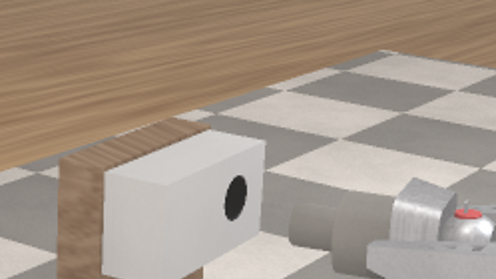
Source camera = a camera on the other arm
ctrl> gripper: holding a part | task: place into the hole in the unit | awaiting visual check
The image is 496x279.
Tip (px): (294, 224)
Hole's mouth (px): (235, 198)
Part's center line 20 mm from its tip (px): (384, 237)
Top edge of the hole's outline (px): (240, 176)
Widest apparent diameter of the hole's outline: 44 px
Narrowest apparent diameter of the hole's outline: 19 px
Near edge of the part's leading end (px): (289, 222)
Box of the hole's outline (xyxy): [225, 176, 246, 219]
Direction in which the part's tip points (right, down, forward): [-0.91, -0.14, 0.38]
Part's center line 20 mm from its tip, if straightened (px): (380, 243)
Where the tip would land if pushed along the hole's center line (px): (240, 211)
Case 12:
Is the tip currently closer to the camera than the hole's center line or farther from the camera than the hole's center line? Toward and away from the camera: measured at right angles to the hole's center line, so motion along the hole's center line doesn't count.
Farther
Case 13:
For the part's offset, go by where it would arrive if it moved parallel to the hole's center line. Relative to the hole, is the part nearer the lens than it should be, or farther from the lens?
Farther
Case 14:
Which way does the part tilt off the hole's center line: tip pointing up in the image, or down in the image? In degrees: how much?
Down, 4°
